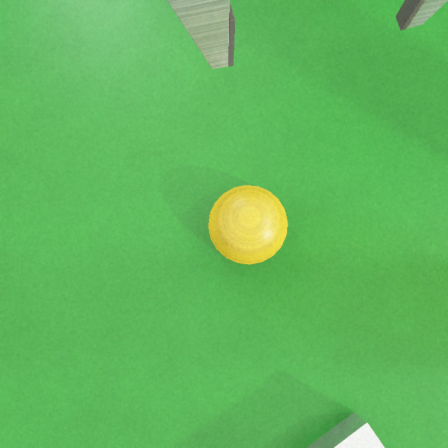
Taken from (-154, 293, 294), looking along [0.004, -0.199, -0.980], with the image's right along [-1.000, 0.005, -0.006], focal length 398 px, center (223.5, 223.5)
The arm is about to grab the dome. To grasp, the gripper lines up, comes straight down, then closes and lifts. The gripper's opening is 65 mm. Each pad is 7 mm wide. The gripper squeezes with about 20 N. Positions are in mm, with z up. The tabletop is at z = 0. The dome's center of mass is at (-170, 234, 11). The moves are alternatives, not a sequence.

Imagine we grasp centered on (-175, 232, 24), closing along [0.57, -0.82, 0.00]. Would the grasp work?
No

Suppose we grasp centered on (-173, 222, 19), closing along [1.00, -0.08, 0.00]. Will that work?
No

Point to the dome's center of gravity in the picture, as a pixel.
(248, 221)
